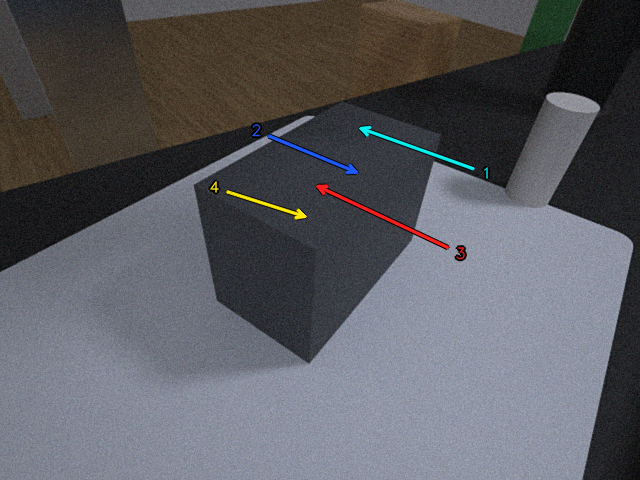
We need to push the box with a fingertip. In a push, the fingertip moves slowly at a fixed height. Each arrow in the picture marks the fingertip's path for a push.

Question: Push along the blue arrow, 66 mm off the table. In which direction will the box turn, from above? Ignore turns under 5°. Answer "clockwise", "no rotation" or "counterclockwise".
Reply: clockwise
